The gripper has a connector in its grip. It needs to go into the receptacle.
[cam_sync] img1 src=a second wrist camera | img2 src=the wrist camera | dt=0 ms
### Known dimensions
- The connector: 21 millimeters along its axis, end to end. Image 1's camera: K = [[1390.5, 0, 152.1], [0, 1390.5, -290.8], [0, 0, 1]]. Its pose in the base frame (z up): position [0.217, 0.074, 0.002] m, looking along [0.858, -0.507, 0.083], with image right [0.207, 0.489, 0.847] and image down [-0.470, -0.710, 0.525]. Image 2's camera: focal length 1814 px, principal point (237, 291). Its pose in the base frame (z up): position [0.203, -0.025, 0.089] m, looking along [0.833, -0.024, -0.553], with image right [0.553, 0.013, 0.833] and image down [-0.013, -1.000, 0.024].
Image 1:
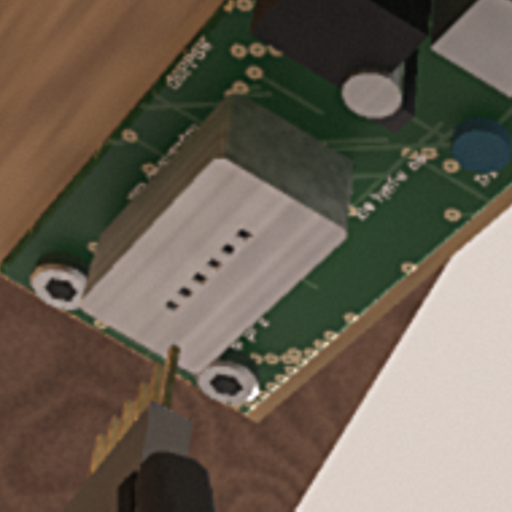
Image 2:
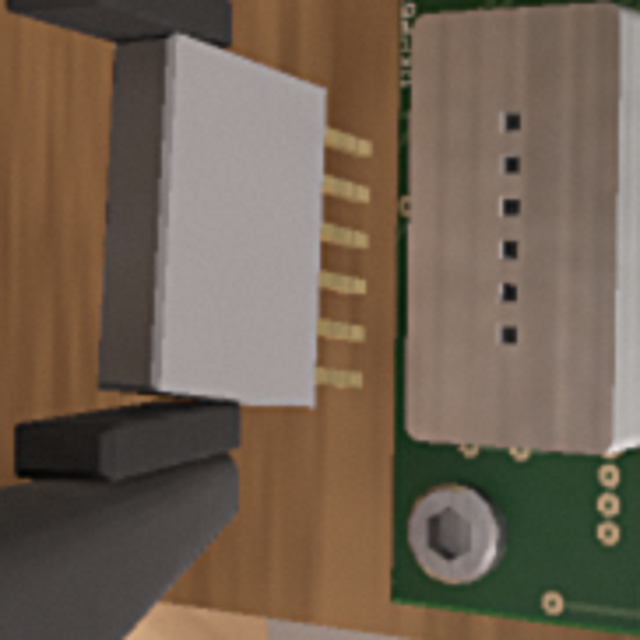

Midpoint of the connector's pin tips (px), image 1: (137, 394)
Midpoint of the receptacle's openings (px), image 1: (206, 271)
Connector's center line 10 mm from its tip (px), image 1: (116, 503)
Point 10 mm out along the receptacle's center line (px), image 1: (186, 369)
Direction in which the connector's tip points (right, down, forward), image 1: [0.15, -0.38, 0.91]
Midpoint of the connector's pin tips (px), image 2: (360, 264)
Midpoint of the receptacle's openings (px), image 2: (509, 228)
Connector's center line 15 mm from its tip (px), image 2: (204, 227)
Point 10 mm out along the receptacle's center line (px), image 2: (431, 225)
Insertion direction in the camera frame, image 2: [0.55, -0.01, 0.83]
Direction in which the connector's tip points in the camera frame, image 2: [0.55, 0.10, 0.83]
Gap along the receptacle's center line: 12.8 mm
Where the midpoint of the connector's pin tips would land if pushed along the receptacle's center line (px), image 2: (465, 264)
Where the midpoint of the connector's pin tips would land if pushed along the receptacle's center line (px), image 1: (168, 268)

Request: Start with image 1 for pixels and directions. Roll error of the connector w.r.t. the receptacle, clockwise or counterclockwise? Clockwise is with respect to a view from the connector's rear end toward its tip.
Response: Counterclockwise

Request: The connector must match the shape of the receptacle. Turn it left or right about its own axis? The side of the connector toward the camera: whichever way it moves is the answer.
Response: Right

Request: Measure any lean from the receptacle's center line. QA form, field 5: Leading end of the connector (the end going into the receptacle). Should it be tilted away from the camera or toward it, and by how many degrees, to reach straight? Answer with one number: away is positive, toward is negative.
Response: -6.3°

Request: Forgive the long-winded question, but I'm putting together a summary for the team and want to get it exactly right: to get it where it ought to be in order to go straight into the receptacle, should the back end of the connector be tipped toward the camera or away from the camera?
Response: Away

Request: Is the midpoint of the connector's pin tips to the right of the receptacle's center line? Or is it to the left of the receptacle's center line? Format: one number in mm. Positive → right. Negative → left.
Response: -3.5

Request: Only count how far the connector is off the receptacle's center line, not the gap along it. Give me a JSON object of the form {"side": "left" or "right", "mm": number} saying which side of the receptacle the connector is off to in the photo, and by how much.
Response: {"side": "left", "mm": 3.5}

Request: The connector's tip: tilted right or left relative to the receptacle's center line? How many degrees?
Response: 2.4° left

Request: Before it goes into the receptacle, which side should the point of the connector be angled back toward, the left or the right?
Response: It should be angled back toward the right.

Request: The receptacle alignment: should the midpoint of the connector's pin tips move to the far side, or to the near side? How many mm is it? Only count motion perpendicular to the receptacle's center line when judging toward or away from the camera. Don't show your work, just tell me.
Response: 1.0 mm to the near side

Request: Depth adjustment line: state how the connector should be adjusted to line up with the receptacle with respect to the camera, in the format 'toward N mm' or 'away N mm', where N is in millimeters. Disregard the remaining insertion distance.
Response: toward 1.0 mm

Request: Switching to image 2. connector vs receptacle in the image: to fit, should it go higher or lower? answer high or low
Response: high
